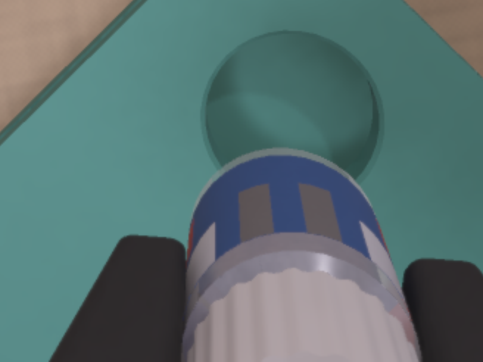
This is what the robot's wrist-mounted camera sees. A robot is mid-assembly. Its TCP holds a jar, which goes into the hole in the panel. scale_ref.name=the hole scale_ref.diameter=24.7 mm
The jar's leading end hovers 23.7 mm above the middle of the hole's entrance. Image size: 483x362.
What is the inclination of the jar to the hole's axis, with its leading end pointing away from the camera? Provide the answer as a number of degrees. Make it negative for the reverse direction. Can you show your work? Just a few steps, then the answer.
Leading end at (282, 231)
20 mm back along its center line: (295, 333)
If it were straight, that would be at (296, 325)
The difference has a component of 7.8 px farther from the camera
At about 10.25 px/mm, that's 7.8 / 10.25 = 0.8 mm
Its back end leans asin(0.8 / 20) = 2° that way, so its leading end points closer to the camera
=> -2
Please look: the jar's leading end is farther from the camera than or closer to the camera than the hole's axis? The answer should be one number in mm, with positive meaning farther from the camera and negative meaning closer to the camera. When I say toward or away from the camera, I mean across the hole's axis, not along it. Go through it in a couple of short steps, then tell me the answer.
Leading end at (282, 231), hole at (291, 120)
Gap along the axis ≈ 23.7 mm
Pushed straight in, it lands at (271, 156)
Its miss has a component of 32.2 px farther from the camera
Scale that way ≈ 6.98 px/mm
Offset = 32.2 / 6.98 = 4.6 mm
=> +4.6
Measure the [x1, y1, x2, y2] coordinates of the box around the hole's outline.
[205, 35, 379, 206]
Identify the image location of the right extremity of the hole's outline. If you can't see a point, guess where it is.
(378, 108)
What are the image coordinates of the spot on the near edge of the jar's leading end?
(269, 158)
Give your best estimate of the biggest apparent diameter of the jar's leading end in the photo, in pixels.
155 px
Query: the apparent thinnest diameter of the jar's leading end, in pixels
145 px
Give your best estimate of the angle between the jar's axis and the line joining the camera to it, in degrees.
27°
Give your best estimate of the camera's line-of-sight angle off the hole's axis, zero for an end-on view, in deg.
19°
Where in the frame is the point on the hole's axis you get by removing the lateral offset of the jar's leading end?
(306, 189)
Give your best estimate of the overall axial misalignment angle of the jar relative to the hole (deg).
2°
